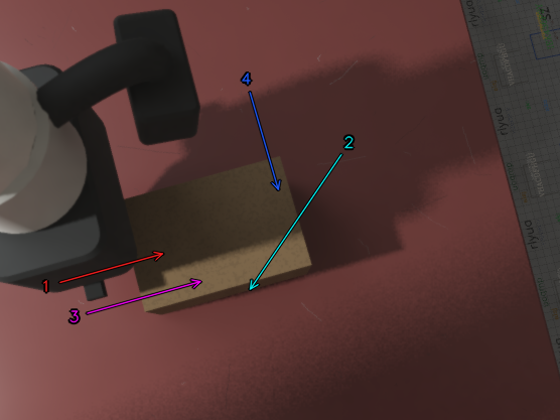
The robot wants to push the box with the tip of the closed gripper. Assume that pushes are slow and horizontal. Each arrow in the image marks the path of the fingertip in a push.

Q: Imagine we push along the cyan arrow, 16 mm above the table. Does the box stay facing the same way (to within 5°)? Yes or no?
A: No
